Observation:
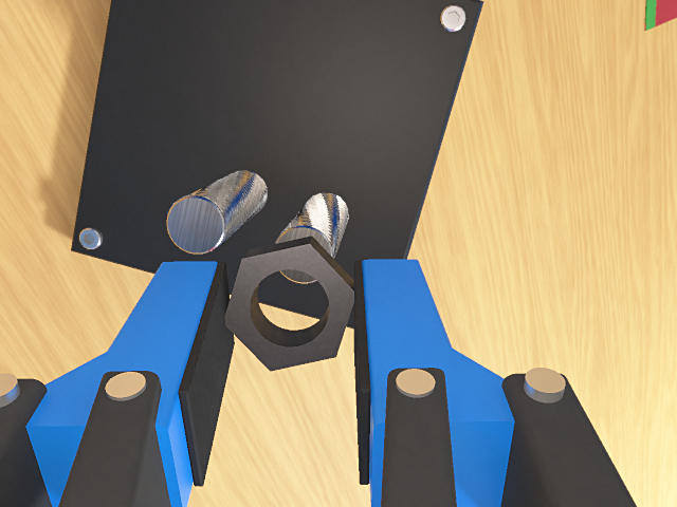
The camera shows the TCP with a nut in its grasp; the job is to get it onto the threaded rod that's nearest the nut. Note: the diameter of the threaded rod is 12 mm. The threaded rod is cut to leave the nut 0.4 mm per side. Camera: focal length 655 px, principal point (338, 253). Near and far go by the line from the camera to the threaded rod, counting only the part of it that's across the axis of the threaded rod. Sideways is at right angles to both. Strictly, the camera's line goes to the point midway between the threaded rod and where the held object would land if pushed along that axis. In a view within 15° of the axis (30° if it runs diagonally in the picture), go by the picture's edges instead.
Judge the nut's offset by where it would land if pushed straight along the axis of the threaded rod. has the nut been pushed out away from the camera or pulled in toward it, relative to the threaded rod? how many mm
pushed out away from the camera, 4.0 mm
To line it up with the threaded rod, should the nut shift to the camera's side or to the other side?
the camera's side
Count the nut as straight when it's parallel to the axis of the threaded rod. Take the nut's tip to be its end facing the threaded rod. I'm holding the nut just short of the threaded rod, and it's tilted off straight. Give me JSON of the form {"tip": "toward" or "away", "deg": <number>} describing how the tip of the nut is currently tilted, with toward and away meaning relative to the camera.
{"tip": "away", "deg": 6}
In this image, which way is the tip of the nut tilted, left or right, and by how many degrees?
Left, 2 degrees
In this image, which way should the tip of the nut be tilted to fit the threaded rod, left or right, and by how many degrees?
Right, 2 degrees
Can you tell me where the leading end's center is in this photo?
(293, 294)
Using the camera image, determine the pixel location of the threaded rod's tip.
(303, 255)
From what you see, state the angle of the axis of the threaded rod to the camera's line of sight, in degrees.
16
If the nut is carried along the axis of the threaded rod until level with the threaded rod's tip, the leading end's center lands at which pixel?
(302, 277)
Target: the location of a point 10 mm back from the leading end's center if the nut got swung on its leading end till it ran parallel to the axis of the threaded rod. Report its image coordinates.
(284, 313)
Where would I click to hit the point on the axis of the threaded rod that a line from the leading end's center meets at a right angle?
(294, 270)
